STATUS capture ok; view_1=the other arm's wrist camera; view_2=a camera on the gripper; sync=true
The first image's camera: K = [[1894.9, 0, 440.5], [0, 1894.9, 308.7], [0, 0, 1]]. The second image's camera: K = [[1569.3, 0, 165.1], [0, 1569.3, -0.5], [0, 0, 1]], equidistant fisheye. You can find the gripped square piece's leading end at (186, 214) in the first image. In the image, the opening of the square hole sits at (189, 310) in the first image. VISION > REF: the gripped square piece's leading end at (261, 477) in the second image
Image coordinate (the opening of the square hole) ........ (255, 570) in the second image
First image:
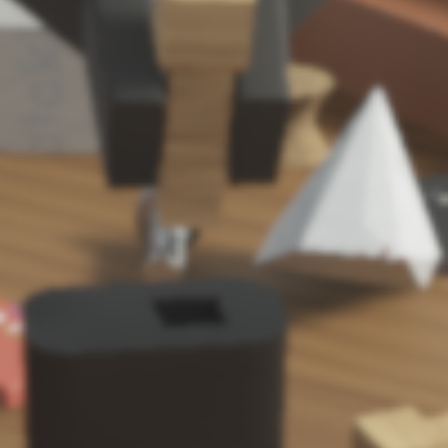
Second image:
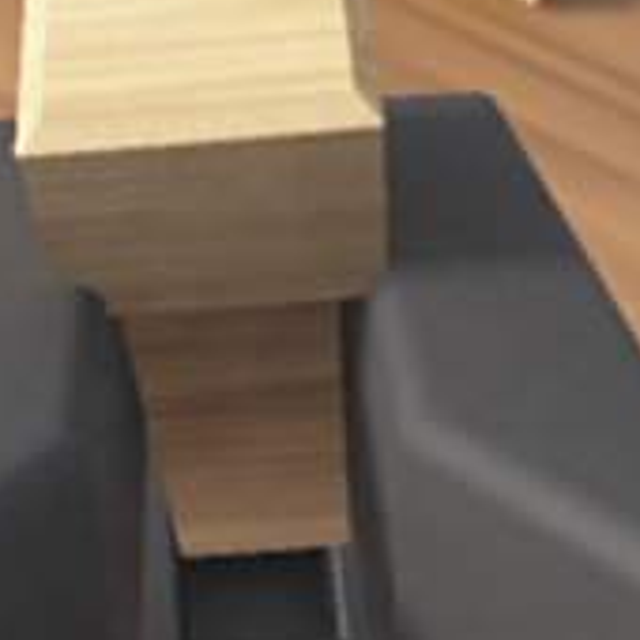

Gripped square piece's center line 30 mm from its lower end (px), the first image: (200, 42)
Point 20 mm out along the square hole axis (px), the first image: (190, 198)
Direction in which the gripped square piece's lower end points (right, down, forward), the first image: [-0.14, 0.85, 0.50]
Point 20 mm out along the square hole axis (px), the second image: (251, 464)
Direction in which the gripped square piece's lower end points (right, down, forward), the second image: [0.11, 0.70, 0.71]
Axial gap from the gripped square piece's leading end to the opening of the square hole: 17.4 mm
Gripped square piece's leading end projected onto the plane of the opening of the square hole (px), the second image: (263, 567)
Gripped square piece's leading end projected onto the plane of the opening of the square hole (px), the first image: (185, 310)

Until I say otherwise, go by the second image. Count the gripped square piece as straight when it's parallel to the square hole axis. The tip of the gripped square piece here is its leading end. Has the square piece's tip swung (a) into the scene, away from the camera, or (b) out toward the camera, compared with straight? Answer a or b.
b

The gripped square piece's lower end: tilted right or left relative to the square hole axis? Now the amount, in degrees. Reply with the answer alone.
Right, 3°

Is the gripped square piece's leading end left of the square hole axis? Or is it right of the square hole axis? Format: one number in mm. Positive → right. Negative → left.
0.5

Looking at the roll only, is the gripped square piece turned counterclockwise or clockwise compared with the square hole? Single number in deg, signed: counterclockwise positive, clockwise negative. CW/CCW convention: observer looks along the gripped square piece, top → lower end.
-2

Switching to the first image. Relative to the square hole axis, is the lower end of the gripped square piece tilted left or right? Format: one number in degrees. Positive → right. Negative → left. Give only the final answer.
-3

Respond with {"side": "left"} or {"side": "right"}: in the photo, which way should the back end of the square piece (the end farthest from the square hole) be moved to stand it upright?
{"side": "left"}

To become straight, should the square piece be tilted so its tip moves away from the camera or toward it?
It should be tilted so its tip moves toward the camera.

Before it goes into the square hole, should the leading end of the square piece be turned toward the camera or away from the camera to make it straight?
toward
